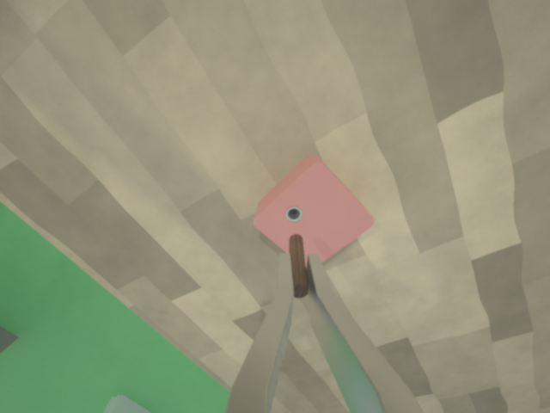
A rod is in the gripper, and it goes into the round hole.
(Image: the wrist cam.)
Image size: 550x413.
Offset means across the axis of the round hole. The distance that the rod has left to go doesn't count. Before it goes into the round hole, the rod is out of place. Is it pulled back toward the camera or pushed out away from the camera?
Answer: Pushed out

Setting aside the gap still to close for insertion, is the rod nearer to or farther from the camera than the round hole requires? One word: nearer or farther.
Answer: farther

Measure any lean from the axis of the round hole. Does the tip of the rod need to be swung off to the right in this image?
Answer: No.

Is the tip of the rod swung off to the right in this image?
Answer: Yes.
